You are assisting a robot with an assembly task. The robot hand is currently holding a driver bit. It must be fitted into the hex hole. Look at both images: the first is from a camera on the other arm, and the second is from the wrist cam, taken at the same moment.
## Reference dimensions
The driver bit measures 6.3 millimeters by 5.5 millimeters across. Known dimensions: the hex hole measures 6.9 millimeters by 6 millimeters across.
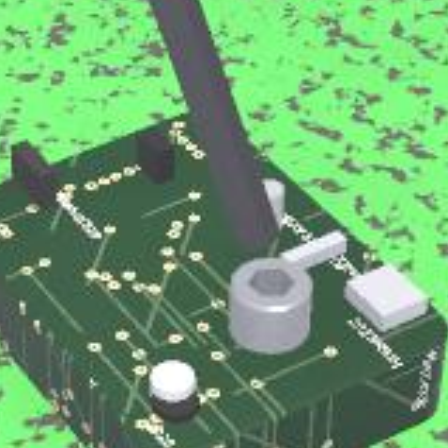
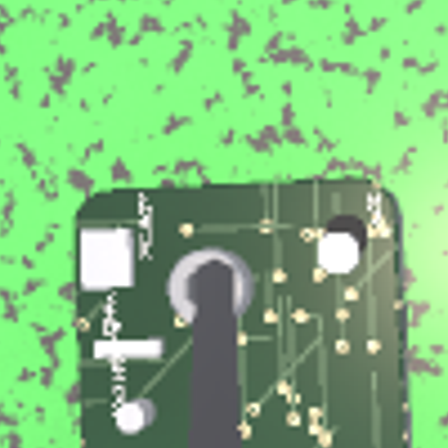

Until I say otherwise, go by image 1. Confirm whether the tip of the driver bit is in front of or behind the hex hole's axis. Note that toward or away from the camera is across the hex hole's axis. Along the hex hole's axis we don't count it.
in front
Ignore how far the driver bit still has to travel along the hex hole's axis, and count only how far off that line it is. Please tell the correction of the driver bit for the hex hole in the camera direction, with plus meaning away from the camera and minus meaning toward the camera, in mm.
+4 mm
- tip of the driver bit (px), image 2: (215, 277)
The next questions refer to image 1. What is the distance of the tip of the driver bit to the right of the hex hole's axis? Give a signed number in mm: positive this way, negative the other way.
-2
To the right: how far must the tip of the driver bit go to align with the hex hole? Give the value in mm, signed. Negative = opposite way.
+2
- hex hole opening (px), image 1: (271, 282)
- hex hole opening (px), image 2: (205, 288)
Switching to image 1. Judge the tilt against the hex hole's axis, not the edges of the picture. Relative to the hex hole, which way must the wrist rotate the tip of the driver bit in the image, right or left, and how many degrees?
Left, 19 degrees
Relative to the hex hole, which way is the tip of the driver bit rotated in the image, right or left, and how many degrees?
Right, 19 degrees
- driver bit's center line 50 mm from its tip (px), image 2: (215, 437)
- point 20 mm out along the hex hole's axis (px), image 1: (277, 171)
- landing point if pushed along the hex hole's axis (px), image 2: (228, 275)
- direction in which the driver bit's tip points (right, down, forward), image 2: [0.00, -0.32, 0.95]
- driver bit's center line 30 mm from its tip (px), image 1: (192, 52)
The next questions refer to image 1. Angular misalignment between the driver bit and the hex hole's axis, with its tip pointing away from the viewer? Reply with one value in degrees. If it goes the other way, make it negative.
-10
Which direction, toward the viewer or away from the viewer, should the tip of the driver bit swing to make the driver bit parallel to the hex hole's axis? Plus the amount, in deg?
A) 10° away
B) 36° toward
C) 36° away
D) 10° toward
A
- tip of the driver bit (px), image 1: (260, 242)
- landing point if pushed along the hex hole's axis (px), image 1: (257, 298)
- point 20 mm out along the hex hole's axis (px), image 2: (175, 292)
